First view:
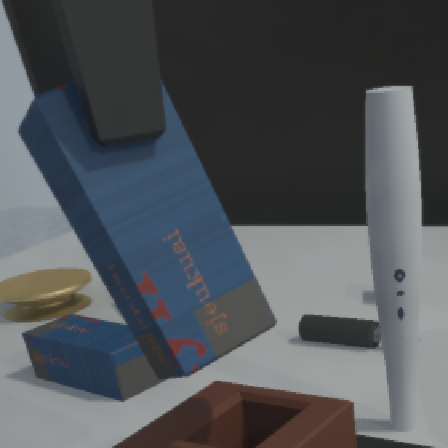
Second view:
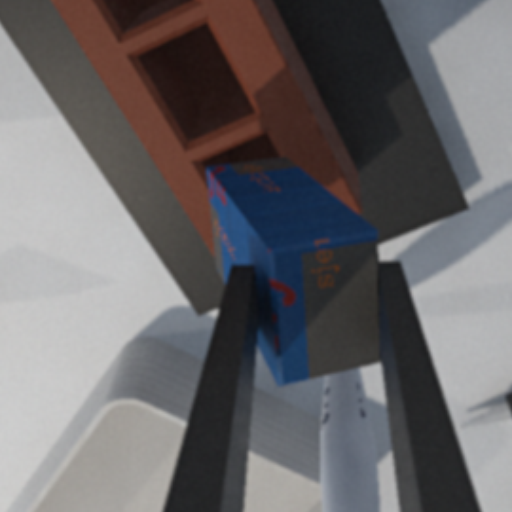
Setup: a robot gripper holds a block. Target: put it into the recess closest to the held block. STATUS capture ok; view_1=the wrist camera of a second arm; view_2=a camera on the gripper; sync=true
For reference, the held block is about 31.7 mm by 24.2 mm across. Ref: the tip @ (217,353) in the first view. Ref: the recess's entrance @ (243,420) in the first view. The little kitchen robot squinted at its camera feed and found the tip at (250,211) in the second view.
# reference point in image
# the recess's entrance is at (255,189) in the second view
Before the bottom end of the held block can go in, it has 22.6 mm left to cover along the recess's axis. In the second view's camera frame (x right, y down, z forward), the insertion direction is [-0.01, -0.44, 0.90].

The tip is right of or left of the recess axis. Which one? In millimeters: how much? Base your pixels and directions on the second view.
Left, 0.6 mm

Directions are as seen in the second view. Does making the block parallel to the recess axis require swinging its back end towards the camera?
No

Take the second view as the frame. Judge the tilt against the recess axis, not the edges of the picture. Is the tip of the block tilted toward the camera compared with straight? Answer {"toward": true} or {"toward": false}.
{"toward": false}
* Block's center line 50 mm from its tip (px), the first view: (125,178)

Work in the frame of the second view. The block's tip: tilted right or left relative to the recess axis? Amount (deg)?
Left, 16°

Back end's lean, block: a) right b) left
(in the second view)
a
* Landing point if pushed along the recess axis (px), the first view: (231,424)
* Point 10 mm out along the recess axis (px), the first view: (238,389)
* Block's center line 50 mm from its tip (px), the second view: (299,272)

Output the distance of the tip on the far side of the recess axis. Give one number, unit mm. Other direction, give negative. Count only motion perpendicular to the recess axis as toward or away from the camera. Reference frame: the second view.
-4.3
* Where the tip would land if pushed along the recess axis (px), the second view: (255,177)

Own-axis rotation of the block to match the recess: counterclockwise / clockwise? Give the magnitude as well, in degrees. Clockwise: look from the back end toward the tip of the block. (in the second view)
Counterclockwise, 24°

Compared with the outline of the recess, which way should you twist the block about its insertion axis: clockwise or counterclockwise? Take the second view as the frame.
Twist it counterclockwise.
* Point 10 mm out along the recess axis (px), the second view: (253,203)

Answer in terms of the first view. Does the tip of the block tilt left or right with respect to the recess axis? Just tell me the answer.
Right

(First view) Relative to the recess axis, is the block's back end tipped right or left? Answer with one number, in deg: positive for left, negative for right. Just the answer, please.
18

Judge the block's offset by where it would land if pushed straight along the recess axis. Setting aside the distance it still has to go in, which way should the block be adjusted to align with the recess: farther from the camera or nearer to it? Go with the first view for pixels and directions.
Farther

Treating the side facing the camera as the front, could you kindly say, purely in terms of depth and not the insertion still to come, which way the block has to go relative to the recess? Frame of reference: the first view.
Toward the back
